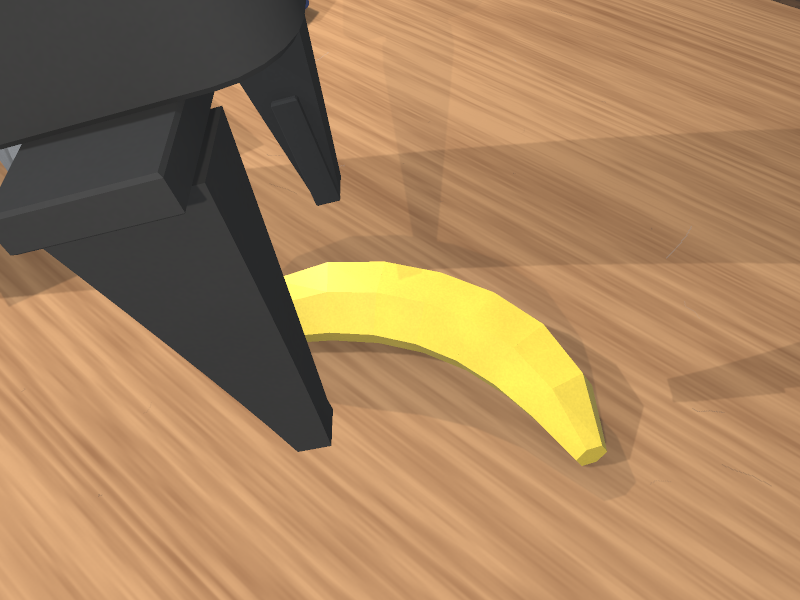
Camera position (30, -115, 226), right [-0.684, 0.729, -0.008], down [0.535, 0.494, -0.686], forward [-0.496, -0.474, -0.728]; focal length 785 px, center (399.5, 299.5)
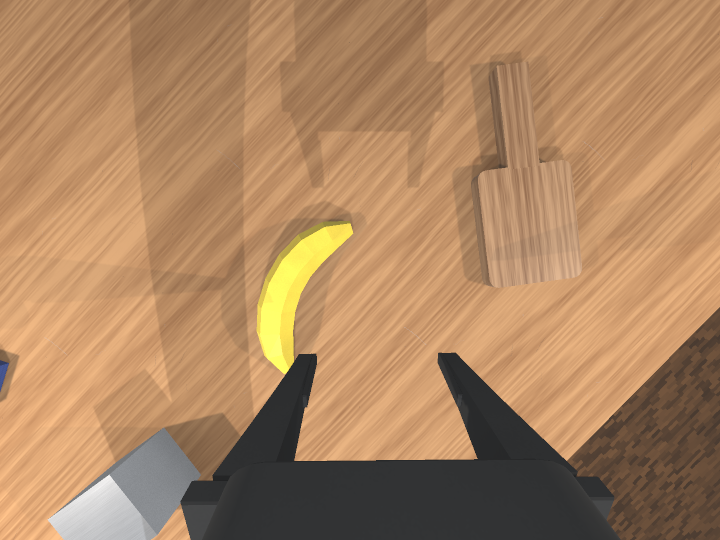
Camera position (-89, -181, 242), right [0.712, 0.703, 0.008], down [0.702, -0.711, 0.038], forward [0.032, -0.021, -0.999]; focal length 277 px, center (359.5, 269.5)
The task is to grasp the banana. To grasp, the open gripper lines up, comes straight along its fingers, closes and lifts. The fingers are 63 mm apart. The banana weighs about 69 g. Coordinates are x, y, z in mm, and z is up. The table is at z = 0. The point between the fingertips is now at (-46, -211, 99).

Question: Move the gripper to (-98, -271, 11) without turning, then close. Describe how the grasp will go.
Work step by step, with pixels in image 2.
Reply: Open fingertips: (238, 328) and (313, 327)
Their height above the table: 11 mm
Way in: clear.
The fingers overlap it by 16 mm from their tips.
Width at the pads: 30 mm
Once gripped, the pads press on it head-on.
Weight: about 69 g
Center of mass: (291, 289)
The pads can hold that.
Answer: It's held firmly, and lifts cleanly.
